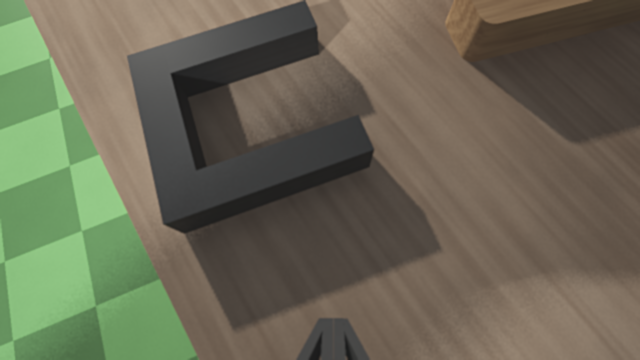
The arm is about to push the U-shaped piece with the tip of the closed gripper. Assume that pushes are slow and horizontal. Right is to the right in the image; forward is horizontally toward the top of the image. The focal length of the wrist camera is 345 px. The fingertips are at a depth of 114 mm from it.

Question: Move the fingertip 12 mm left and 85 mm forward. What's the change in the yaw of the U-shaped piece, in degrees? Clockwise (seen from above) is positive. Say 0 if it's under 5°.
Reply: -27

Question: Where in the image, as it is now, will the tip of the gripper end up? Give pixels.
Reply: [300, 104]

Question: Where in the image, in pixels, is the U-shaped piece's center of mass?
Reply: [231, 116]

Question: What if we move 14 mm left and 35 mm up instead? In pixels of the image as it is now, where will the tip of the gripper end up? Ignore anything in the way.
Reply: [274, 336]
